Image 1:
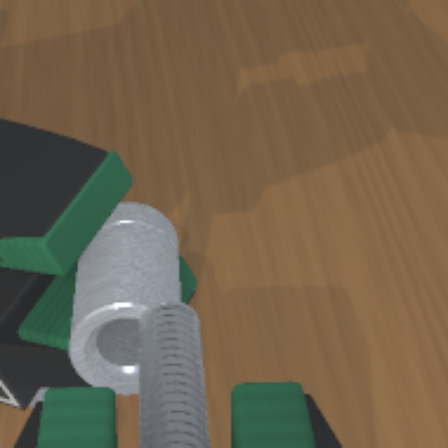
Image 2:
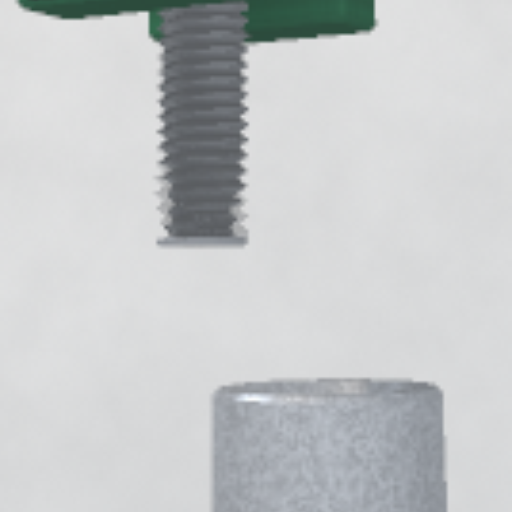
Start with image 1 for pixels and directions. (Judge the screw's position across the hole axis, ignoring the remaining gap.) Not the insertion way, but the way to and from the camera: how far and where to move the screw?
15 mm farther from the camera

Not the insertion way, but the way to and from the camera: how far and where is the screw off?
15 mm too close to the camera

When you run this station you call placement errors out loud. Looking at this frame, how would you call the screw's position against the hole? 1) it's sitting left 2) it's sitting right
2
